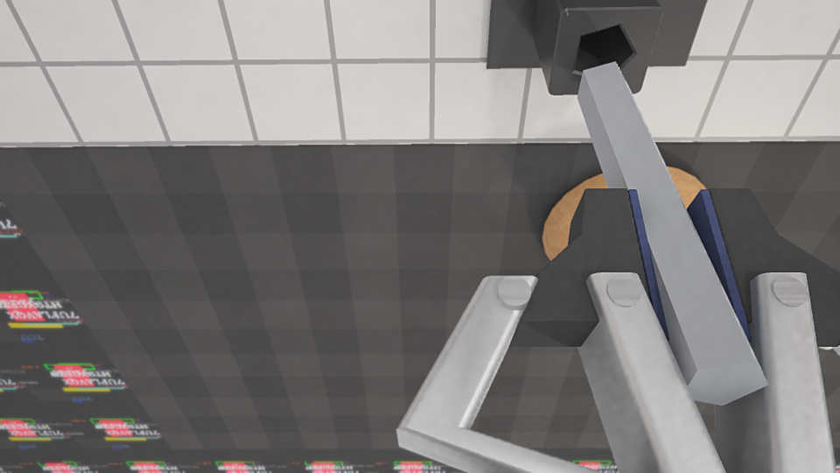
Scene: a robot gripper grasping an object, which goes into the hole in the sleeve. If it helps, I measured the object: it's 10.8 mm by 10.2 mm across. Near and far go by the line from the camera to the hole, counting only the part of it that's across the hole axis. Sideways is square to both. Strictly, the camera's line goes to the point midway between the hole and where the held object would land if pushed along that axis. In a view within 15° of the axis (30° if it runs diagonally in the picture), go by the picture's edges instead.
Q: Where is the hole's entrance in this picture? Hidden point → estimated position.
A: (603, 54)
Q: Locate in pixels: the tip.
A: (601, 84)
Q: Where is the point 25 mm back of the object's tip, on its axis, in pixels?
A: (630, 156)
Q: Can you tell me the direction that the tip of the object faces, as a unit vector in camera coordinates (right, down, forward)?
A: [0.00, -0.71, 0.70]
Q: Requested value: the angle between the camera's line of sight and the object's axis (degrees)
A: 35 degrees
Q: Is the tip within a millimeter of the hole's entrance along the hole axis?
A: No
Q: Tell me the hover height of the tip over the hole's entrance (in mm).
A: 4 mm
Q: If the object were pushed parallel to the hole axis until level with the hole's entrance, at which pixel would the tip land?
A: (597, 74)
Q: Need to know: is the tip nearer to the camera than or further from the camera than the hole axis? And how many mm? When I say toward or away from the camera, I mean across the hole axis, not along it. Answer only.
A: Further, 4 mm
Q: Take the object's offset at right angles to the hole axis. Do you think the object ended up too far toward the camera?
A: No
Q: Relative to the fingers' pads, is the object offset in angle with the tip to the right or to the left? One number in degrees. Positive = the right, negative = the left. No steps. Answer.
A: 0
